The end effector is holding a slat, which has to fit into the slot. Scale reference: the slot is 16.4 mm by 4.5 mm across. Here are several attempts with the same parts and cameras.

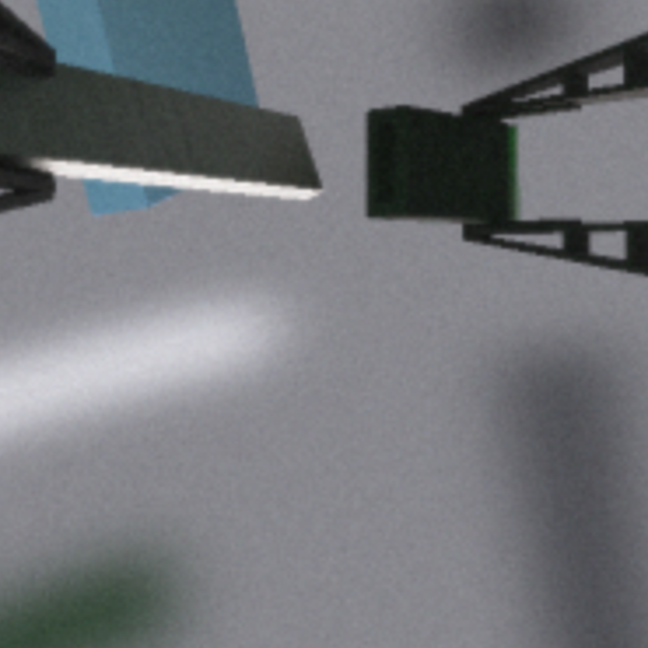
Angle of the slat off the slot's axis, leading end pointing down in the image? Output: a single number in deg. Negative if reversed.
2

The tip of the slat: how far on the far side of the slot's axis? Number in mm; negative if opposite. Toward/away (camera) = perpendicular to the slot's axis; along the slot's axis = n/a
6.3

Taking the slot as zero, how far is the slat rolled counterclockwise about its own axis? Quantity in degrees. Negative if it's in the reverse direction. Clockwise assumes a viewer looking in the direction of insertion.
20

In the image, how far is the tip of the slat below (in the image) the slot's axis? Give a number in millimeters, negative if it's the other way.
0.9

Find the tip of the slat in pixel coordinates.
(303, 158)

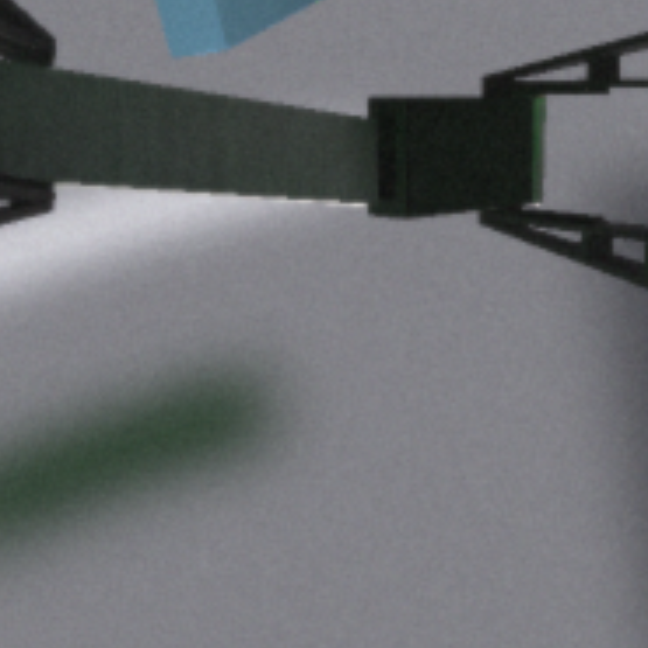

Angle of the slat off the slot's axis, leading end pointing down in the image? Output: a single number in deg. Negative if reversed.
7

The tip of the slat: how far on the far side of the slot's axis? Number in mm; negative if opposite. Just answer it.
1.6

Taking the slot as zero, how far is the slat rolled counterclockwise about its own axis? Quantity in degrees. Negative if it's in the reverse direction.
8

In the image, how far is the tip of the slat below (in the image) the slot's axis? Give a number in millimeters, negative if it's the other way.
0.7

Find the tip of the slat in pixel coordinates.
(369, 163)
